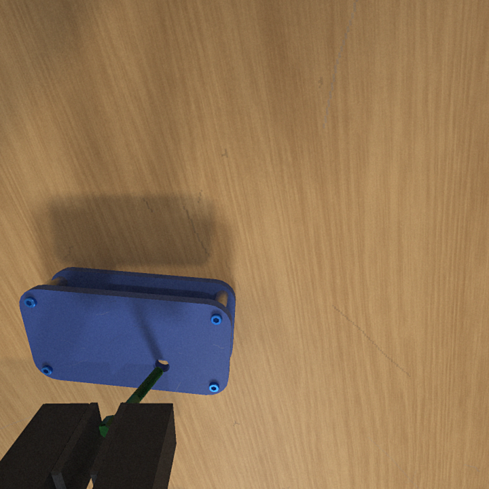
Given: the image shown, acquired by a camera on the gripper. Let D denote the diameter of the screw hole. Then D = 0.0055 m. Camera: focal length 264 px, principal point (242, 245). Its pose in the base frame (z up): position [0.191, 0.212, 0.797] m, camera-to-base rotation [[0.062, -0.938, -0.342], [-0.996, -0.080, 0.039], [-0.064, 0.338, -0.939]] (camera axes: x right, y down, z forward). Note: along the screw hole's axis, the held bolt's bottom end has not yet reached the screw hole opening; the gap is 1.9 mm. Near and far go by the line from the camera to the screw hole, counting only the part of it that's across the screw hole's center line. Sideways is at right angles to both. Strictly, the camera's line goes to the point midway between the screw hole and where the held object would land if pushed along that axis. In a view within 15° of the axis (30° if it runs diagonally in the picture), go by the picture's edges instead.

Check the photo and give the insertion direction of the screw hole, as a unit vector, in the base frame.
[0.00, 0.00, -1.00]
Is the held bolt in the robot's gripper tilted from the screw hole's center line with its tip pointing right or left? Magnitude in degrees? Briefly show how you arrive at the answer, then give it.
Tip at (159, 370)
10 mm back along its center line: (142, 390)
If it were straight, that would be at (149, 392)
The difference has a component of 7.1 px left
At about 2.83 px/mm, that's 7.1 / 2.83 = 2.5 mm
Its back end leans asin(2.5 / 10) = 14° that way, so its tip points right
So: 14° right
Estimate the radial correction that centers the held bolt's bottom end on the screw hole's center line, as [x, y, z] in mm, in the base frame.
[0.6, -0.1, 0.0]
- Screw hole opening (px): (161, 365)
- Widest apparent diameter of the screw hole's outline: 14 px
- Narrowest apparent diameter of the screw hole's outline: 10 px
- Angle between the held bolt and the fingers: 21°
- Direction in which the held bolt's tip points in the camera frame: [0.33, -0.30, 0.90]
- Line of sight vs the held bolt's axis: 56°
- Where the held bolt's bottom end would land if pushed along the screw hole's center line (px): (161, 366)
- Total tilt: 15°
